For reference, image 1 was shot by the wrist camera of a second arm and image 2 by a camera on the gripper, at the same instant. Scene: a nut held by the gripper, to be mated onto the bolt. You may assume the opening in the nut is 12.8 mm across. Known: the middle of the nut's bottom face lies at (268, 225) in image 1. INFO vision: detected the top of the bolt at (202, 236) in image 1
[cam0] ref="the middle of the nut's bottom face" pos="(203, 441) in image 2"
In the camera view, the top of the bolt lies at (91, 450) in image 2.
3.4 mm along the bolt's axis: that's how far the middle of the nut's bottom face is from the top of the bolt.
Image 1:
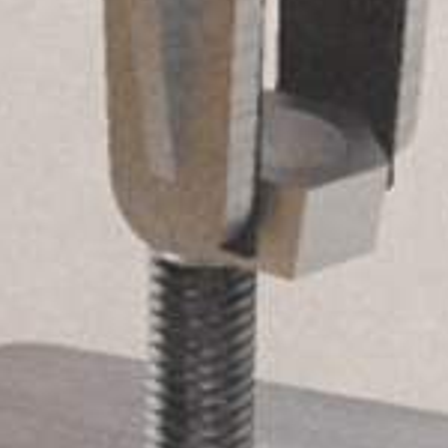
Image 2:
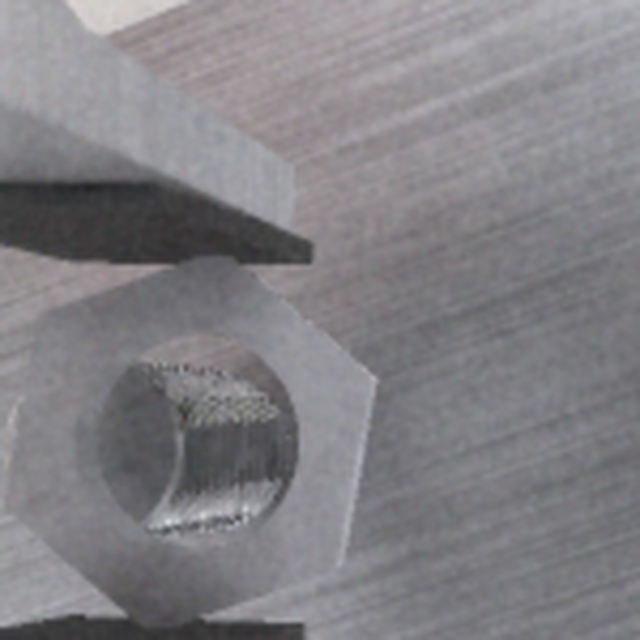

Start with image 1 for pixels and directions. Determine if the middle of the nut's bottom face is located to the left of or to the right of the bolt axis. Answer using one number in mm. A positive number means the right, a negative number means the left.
6.7
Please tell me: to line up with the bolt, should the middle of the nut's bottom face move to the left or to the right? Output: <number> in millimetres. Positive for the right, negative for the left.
-6.7
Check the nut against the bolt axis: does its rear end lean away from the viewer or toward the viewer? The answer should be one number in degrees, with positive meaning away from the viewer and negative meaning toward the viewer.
-5
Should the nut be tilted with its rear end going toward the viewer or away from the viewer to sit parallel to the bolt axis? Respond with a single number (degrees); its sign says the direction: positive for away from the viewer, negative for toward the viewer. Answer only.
5
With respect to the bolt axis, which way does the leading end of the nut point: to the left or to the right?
Left
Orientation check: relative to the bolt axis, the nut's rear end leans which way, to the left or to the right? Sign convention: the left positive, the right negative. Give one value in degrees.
-6
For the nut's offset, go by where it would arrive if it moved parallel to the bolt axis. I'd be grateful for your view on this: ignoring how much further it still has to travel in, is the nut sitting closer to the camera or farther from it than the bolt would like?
closer
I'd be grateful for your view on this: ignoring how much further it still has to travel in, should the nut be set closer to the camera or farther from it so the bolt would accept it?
farther
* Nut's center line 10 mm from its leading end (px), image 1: (281, 138)
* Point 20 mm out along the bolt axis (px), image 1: (205, 55)
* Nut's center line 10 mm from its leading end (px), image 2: (186, 442)
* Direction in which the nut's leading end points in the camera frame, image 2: [0.10, -0.01, 1.00]
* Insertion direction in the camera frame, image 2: [0.24, 0.00, 0.97]
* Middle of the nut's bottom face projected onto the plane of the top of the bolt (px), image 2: (215, 441)
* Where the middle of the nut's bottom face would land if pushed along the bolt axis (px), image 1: (267, 256)
